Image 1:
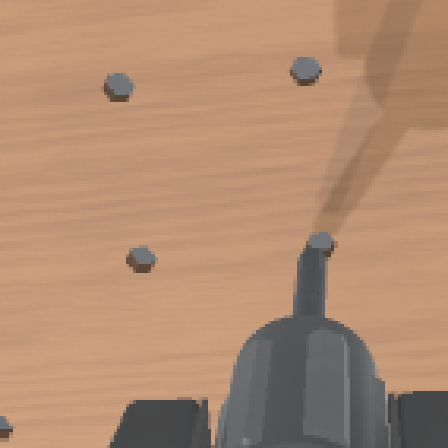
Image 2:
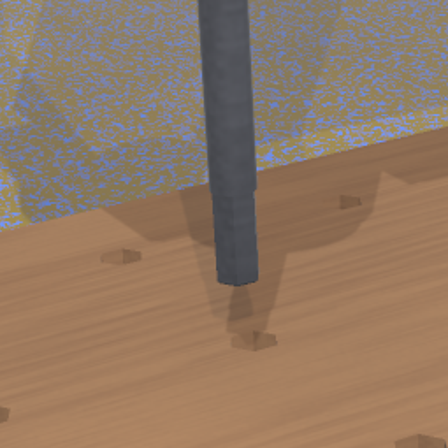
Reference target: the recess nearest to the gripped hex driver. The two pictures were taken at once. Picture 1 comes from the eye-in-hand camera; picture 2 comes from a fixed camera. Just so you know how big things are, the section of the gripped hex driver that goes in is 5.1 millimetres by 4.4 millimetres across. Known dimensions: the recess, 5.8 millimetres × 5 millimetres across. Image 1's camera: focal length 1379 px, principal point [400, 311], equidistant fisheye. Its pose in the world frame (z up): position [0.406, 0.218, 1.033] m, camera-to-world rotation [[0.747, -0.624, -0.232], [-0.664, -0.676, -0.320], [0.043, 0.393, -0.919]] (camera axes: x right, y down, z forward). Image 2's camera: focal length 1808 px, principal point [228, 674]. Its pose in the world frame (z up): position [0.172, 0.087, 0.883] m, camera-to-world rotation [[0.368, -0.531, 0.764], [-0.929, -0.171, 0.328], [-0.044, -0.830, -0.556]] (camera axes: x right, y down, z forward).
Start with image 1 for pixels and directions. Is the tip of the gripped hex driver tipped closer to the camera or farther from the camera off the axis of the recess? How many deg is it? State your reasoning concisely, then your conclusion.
If it were straight, the gripped hex driver would be seen about 21° from end-on
It's seen about 20° from end-on
Its back end leans 21 - 20 = 1° closer to the camera, so its tip points farther from the camera
Final answer: farther, 1°
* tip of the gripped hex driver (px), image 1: [312, 259]
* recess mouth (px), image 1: [320, 245]
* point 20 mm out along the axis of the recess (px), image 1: [319, 288]
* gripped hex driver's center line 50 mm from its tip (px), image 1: [305, 380]
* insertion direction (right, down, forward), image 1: [-0.04, -0.39, 0.92]
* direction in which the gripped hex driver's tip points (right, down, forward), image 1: [-0.04, -0.37, 0.93]
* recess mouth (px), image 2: [253, 340]
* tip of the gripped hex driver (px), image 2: [238, 279]
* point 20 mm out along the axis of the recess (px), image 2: [246, 163]
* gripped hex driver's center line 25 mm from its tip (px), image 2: [225, 42]
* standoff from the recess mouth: 7.4 mm
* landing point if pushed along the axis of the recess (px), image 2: [241, 342]
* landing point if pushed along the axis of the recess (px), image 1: [312, 244]
